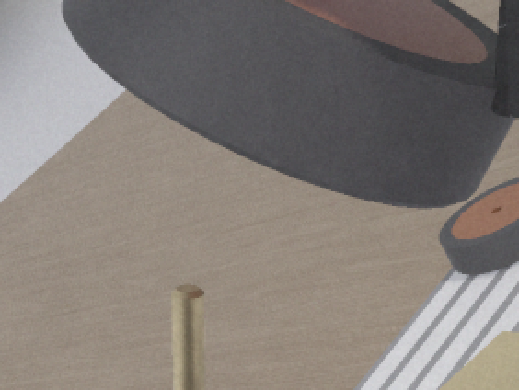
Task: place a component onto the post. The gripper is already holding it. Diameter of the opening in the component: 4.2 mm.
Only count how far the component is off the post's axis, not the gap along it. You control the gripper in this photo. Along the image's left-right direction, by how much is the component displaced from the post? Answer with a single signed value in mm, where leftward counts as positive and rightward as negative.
-9.4 mm
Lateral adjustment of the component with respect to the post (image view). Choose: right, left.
Left
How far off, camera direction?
6.3 mm too far from the camera.
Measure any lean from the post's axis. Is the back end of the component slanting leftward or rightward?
It slants rightward.
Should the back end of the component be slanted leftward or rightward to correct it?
It should be slanted leftward.
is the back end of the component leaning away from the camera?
no
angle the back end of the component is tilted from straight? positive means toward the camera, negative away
+5°
